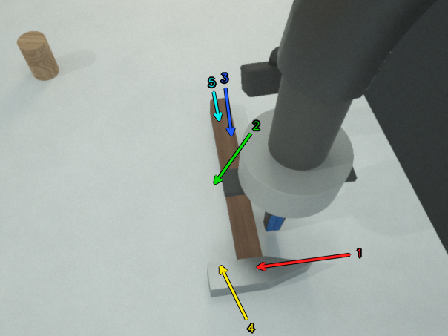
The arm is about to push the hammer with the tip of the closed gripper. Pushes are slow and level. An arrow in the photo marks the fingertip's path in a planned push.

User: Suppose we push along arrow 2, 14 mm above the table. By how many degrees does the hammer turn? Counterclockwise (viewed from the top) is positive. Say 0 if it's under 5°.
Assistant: 22
